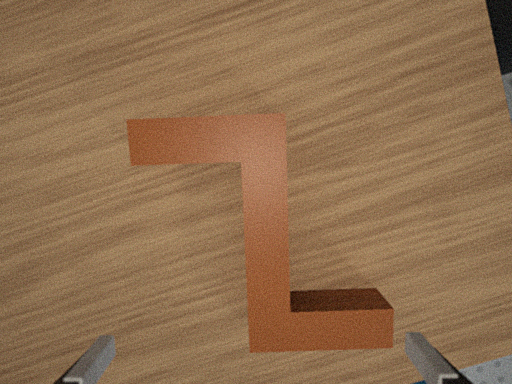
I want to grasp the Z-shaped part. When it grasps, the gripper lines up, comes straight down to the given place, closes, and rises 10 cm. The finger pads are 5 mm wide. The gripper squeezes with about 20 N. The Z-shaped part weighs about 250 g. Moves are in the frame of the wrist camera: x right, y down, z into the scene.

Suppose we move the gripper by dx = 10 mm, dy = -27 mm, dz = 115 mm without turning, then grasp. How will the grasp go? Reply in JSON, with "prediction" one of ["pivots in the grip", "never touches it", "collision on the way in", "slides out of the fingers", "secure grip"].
{"prediction": "secure grip"}

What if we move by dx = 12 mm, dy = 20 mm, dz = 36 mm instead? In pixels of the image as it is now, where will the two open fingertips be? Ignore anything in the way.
(175, 350) and (393, 348)
